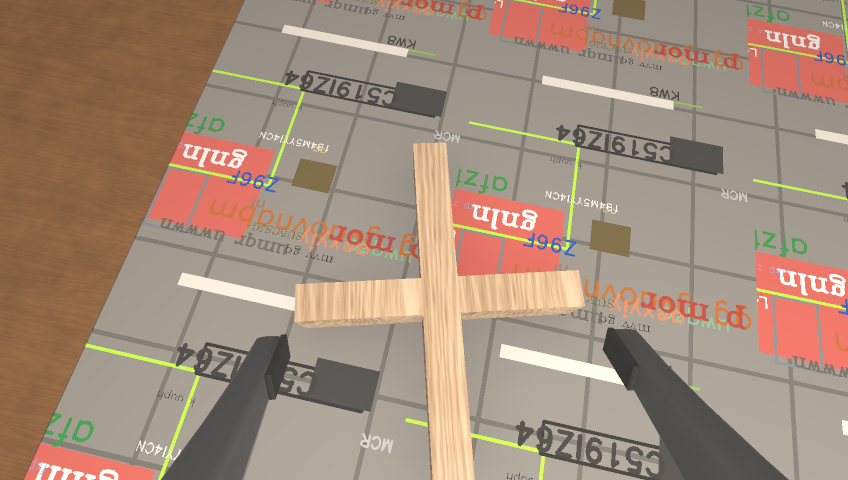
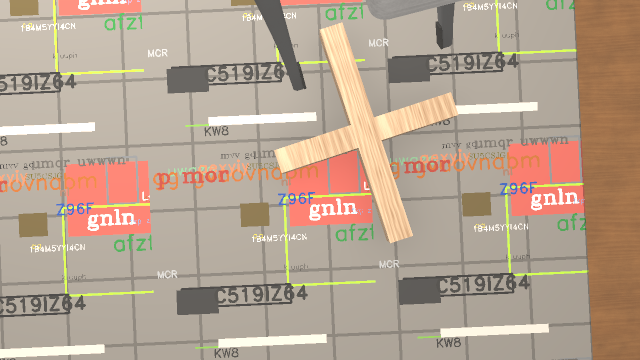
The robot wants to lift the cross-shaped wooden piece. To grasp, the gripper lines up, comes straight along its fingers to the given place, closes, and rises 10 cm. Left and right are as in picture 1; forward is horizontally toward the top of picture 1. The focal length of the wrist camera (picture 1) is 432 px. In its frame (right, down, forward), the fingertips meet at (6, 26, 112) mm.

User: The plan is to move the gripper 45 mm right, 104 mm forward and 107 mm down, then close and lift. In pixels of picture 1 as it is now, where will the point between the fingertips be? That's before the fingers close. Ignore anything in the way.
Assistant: (508, 174)

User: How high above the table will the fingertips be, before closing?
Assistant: 9 mm

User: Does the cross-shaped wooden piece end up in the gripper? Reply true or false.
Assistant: false

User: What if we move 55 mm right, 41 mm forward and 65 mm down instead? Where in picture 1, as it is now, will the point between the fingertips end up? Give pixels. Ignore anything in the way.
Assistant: (560, 261)

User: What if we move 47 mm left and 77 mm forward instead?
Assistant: (296, 91)

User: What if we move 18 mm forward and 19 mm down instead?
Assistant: (443, 288)

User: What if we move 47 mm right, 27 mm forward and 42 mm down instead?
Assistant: (564, 279)

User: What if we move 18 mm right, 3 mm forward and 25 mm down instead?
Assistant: (496, 339)

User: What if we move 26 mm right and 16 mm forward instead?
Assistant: (542, 280)

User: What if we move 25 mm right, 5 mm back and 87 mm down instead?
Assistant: (489, 371)
